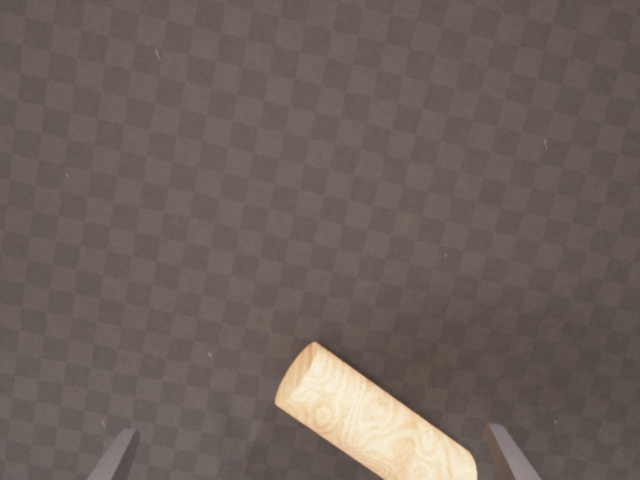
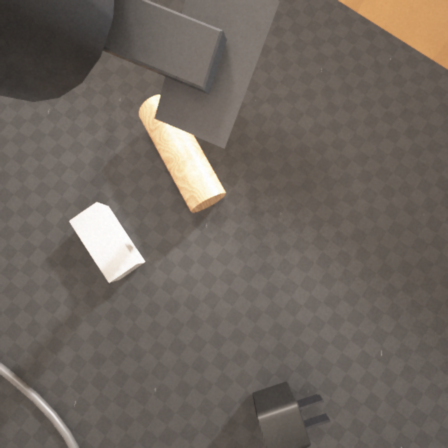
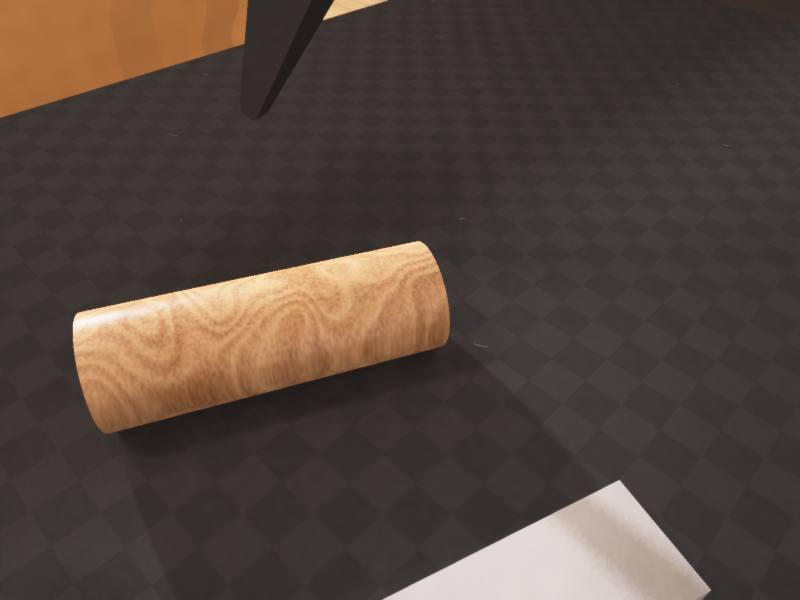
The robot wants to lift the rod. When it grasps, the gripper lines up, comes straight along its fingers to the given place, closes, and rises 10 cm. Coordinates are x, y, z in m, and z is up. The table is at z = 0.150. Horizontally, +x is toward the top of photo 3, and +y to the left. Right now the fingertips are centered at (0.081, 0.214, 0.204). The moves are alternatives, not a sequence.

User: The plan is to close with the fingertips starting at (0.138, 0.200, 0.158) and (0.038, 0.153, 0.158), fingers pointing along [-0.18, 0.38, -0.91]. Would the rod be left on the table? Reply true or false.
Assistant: false

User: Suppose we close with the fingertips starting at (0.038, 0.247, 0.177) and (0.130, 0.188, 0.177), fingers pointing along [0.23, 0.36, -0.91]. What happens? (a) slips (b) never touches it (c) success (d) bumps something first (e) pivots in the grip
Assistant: a

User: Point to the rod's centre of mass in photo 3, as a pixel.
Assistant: (273, 330)
